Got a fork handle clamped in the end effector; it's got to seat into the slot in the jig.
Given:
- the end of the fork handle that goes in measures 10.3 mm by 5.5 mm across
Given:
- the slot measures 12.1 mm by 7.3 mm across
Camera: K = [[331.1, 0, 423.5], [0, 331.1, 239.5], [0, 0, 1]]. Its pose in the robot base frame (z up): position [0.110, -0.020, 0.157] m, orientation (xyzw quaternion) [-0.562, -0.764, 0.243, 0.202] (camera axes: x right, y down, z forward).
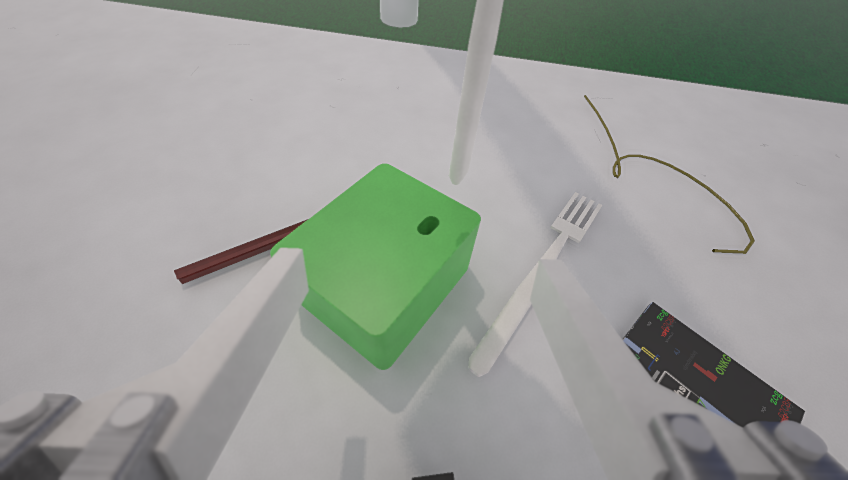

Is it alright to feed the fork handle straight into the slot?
No. Roll the fork handle 4° clockwise, as seen from its tail end. Move the fork handle 9.9 mm left and 4.5 mm to the near side. Then guide it straight in.

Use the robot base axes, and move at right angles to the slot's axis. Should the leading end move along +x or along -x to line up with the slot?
+x

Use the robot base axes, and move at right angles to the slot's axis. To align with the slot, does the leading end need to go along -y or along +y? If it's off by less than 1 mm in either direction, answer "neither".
-y

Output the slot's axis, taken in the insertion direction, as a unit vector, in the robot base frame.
[0.00, 0.00, -1.00]

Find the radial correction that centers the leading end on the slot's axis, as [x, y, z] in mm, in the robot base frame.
[6.1, -9.0, 0.0]

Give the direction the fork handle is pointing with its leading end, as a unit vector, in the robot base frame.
[0.03, -0.02, -1.00]
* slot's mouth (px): [428, 225]
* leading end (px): [457, 180]
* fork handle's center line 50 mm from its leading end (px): [482, 43]
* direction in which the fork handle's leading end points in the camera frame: [-0.06, 0.62, 0.79]
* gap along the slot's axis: 24.6 mm
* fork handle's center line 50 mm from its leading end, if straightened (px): [478, 44]
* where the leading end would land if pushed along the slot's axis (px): [451, 220]
